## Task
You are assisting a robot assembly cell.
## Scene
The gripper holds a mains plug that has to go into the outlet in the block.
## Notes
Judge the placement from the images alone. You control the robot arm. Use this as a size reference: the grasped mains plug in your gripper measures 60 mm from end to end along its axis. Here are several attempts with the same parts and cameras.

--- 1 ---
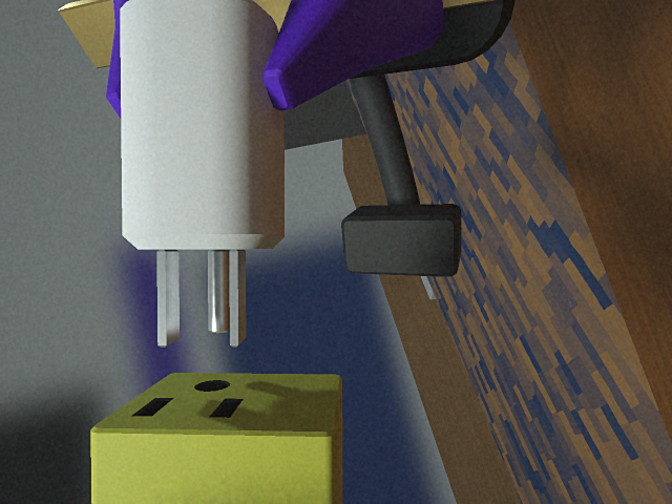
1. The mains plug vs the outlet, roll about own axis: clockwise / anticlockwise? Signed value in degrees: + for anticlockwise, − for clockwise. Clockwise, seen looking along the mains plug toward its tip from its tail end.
3
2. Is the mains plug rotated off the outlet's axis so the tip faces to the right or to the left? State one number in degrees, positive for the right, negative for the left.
0
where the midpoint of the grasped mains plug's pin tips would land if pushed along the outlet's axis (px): (212, 385)

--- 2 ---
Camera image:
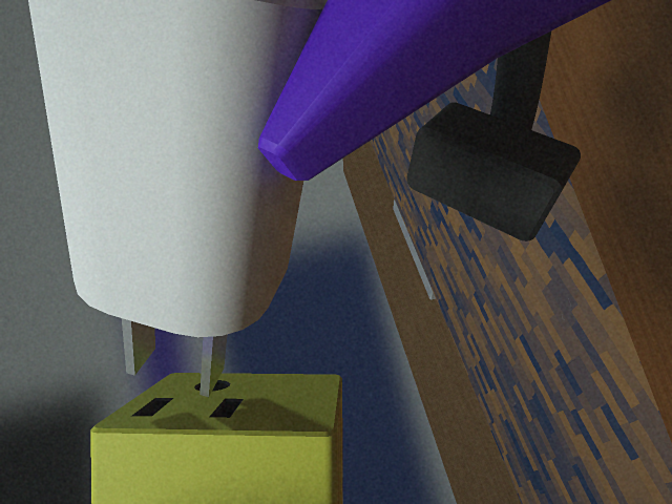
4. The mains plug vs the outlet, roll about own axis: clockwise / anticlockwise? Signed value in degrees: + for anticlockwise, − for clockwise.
-4
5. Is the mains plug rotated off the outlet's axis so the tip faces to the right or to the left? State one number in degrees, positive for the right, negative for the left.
-2
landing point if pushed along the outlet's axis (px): (191, 396)
